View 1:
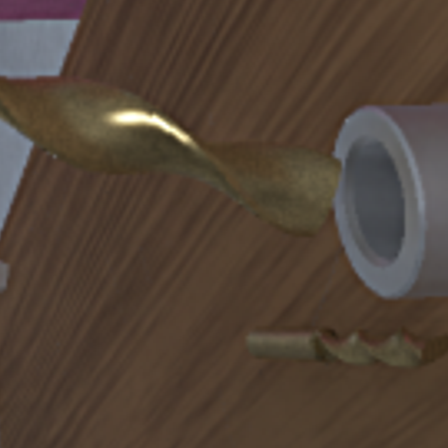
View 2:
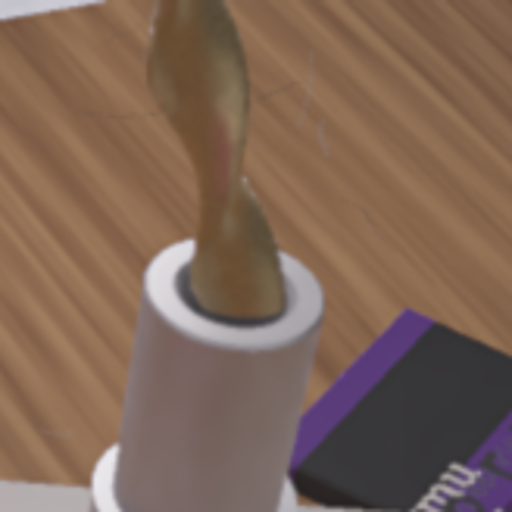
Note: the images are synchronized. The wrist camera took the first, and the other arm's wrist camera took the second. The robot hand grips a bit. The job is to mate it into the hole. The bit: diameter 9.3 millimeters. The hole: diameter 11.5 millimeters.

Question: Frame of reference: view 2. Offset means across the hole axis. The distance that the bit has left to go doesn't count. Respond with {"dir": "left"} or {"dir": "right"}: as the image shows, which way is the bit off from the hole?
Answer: {"dir": "right"}

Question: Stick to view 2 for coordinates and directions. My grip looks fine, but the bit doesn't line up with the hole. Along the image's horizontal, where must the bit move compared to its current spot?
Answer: To the left of it.

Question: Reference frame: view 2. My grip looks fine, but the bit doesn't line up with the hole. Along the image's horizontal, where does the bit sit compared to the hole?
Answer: To the right of it.

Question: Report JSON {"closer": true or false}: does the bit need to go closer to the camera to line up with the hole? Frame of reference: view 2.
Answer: {"closer": false}

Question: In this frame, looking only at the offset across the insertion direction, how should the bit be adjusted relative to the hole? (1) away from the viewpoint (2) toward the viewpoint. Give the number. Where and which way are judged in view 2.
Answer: 1

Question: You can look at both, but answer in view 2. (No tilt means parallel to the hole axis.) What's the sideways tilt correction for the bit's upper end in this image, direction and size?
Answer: Right, 18°

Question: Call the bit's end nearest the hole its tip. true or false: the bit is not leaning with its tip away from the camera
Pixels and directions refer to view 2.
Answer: false
